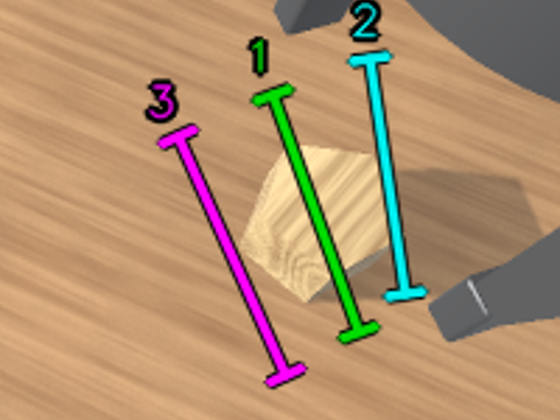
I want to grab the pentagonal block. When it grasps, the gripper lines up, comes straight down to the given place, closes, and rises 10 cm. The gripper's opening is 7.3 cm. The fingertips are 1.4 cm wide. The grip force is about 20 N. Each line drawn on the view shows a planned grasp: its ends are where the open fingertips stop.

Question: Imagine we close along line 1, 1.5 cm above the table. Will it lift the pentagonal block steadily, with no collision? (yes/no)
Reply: yes
